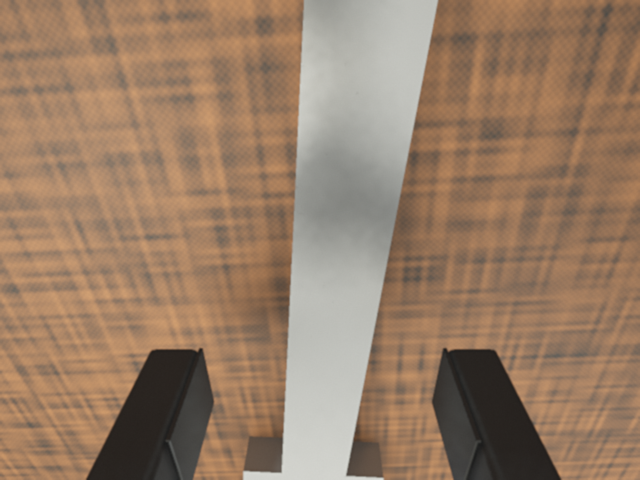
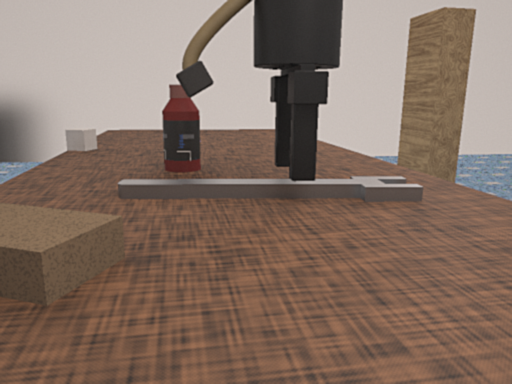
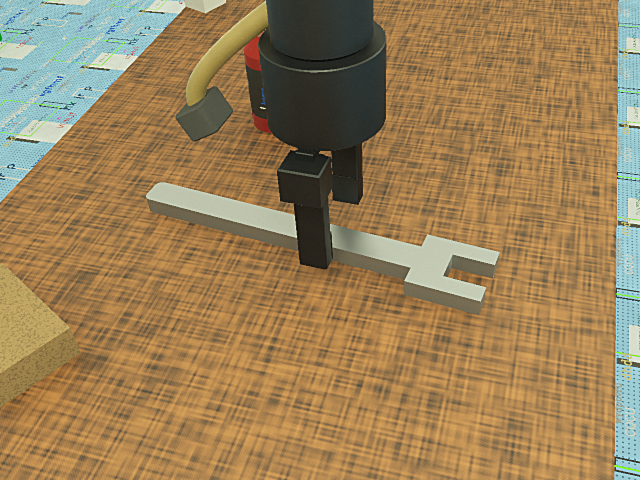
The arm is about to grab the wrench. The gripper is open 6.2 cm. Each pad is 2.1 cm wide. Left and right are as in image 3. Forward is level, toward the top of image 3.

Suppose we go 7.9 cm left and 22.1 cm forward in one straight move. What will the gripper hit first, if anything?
The bottle
